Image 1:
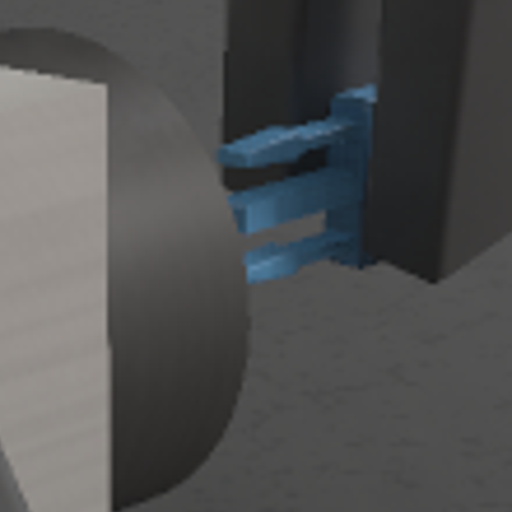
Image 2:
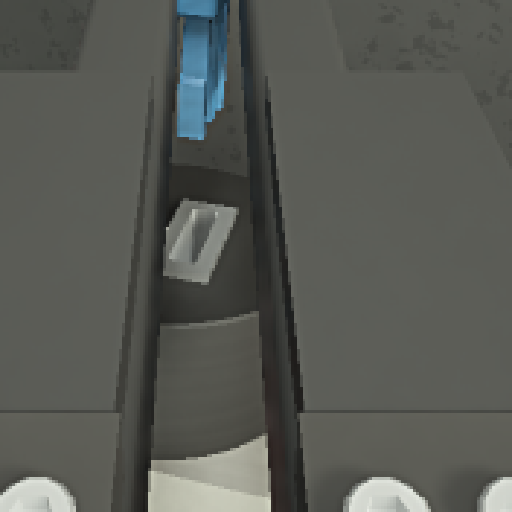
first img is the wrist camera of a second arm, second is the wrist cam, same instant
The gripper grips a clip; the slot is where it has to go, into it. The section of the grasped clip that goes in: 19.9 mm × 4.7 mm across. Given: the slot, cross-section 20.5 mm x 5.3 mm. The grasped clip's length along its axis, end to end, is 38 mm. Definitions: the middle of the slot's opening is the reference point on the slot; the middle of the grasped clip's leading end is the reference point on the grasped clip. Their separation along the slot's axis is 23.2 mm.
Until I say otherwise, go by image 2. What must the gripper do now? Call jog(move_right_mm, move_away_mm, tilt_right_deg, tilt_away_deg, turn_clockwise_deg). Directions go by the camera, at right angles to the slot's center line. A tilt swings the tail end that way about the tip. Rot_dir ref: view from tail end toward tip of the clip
jog(0.1, 0.0, 0, 0, 0)
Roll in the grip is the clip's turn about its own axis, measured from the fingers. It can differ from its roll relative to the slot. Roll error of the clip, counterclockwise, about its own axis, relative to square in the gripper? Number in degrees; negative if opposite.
-13
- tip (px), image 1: (230, 217)
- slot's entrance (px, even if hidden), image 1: (102, 254)
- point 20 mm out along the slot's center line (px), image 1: (213, 222)
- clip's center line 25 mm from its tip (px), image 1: (357, 180)
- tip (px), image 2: (201, 120)
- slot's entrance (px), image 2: (194, 234)
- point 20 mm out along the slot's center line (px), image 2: (200, 136)
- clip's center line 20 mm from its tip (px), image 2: (207, 17)
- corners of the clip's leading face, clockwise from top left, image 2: (200, 102), (223, 105), (202, 139), (176, 135)
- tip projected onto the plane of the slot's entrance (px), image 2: (194, 234)
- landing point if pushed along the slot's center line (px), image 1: (102, 254)
